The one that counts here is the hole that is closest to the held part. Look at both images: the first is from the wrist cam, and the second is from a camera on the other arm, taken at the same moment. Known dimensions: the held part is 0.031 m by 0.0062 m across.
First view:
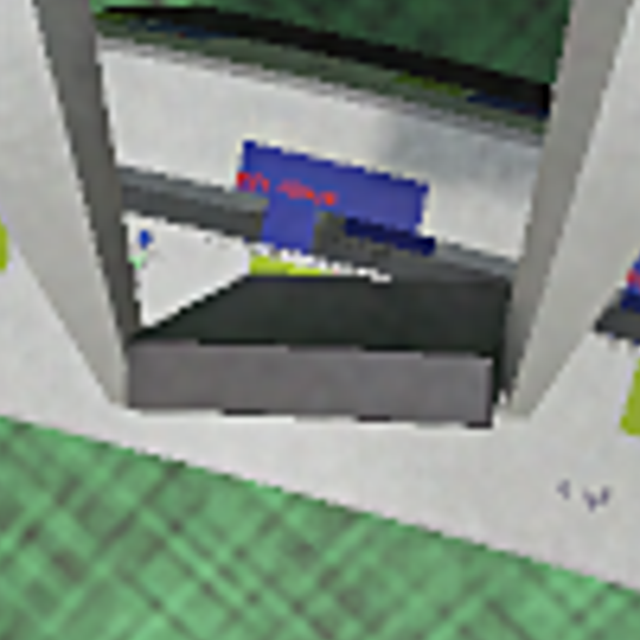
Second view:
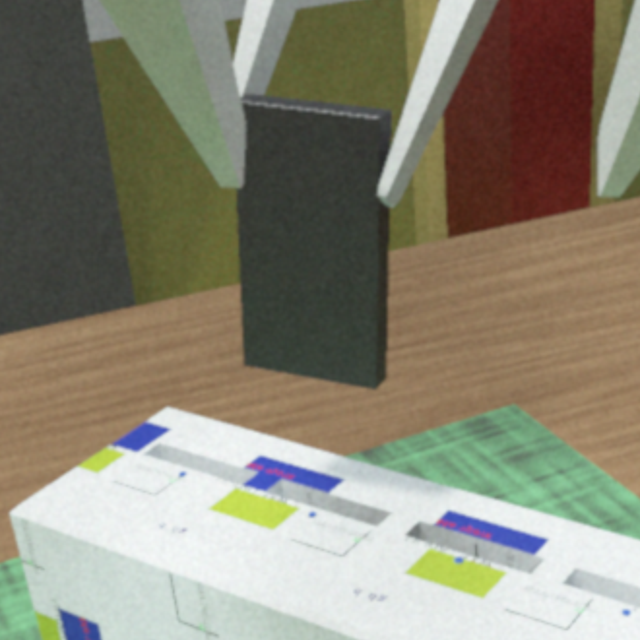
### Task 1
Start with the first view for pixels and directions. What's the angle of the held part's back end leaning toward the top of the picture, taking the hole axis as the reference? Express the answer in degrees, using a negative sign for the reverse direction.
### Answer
3
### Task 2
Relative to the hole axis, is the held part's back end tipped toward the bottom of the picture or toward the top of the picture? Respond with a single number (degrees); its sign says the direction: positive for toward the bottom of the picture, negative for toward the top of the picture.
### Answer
-3
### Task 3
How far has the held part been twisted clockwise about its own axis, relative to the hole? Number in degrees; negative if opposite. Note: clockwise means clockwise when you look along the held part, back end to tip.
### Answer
-12
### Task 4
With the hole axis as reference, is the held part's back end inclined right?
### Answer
yes
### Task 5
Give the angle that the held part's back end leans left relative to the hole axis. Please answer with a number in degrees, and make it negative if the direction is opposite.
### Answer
-3
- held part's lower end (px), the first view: [383, 303]
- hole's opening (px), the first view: [426, 261]
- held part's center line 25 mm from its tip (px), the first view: [354, 332]
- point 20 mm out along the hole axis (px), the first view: [402, 284]
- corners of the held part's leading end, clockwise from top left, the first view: [249, 272], [520, 284], [517, 337], [249, 324]
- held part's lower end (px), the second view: [314, 372]
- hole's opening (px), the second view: [327, 502]
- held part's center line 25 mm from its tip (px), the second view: [313, 262]
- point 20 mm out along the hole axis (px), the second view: [320, 426]
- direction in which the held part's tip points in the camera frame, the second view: [-0.01, 0.85, 0.52]
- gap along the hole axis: 33.3 mm
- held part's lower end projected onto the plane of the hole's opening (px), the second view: [327, 502]
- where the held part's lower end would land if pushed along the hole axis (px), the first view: [426, 262]
